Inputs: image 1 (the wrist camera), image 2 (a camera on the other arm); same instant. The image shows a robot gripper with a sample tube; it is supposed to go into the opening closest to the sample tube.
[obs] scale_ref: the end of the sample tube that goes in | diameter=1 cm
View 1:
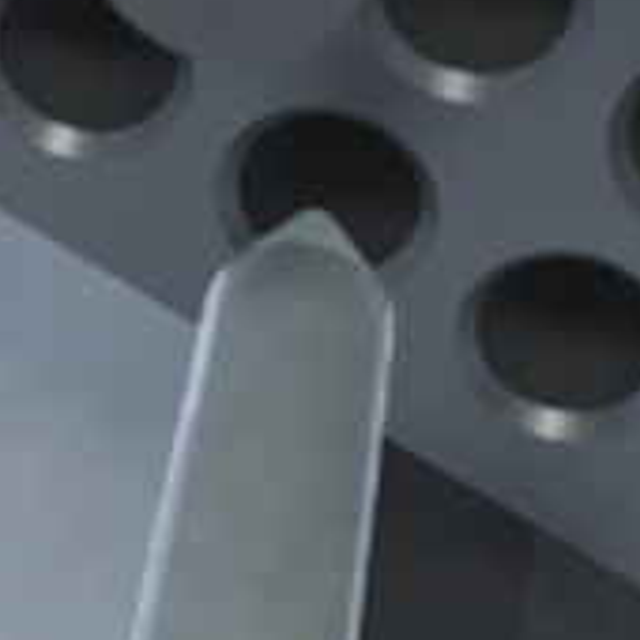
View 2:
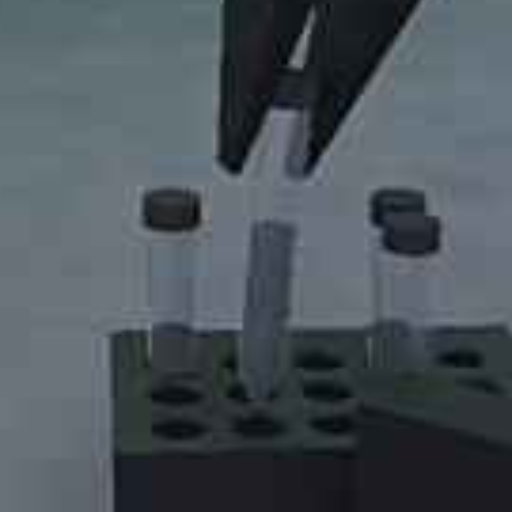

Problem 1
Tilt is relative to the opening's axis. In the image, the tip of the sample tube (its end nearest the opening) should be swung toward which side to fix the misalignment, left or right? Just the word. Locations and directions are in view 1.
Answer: right
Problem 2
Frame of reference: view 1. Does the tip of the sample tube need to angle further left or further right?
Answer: Further right
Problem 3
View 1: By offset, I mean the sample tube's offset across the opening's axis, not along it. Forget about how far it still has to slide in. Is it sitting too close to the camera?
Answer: Yes
